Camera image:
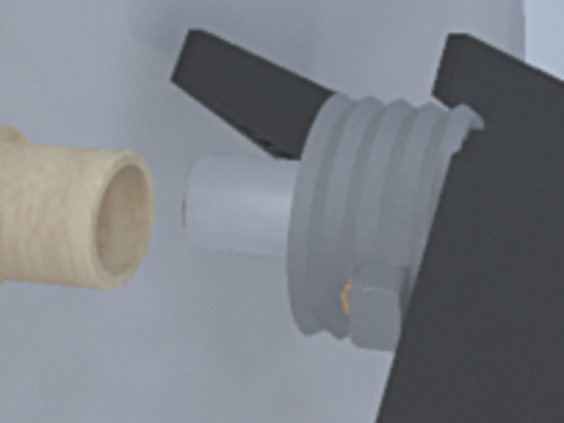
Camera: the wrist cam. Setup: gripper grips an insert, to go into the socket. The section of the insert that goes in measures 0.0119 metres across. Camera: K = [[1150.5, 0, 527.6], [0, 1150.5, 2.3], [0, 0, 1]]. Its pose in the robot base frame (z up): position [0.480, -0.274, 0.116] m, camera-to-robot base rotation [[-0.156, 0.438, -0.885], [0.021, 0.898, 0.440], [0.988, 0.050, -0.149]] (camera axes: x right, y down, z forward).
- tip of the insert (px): (202, 198)
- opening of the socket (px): (124, 219)
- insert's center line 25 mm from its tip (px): (394, 219)
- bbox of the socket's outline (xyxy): [95, 164, 150, 275]
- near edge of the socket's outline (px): (96, 218)
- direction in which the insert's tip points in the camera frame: [-0.99, -0.08, 0.14]
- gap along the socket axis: 8.1 mm
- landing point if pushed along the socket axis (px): (141, 194)

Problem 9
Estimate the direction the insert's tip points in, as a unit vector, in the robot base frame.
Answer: [0.00, -0.03, -1.00]

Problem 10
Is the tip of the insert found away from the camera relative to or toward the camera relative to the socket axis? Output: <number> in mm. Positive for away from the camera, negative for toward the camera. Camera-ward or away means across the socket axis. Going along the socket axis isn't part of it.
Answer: 3.7

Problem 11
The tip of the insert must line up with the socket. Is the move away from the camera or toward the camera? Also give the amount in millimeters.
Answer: toward, 3.7 mm

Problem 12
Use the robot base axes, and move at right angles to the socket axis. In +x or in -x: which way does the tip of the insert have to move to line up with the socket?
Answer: +x

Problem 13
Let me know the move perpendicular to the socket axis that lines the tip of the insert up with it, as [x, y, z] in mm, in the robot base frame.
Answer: [5.0, 0.3, 0.0]

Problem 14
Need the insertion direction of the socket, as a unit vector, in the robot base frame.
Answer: [0.00, 0.00, -1.00]
